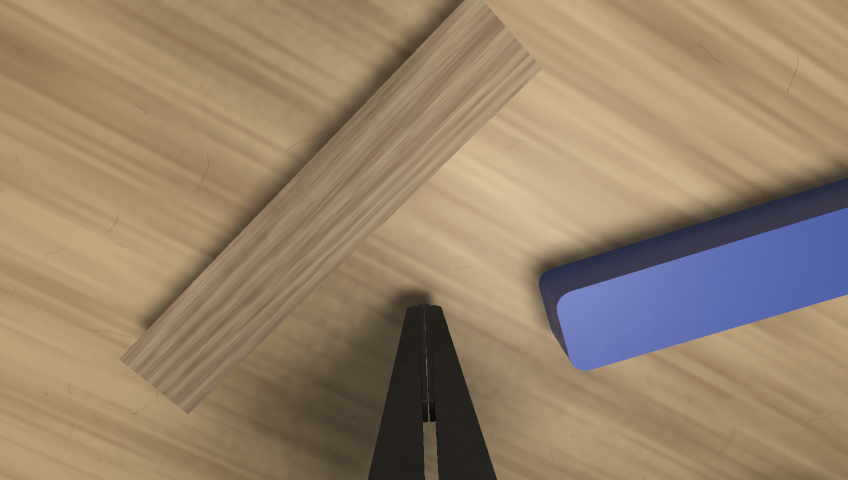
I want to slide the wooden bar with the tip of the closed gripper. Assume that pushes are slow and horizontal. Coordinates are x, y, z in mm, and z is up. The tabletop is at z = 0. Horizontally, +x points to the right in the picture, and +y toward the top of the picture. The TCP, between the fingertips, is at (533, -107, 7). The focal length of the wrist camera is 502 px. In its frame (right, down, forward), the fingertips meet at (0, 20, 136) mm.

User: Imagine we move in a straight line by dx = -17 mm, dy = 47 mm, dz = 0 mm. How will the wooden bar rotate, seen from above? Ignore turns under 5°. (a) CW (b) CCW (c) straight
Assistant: b
